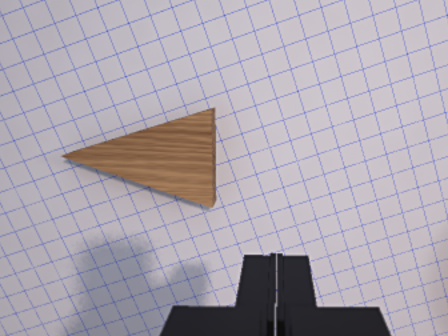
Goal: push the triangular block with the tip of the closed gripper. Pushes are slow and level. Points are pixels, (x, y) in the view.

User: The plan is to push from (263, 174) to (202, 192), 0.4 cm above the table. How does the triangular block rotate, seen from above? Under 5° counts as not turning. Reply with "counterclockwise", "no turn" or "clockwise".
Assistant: clockwise
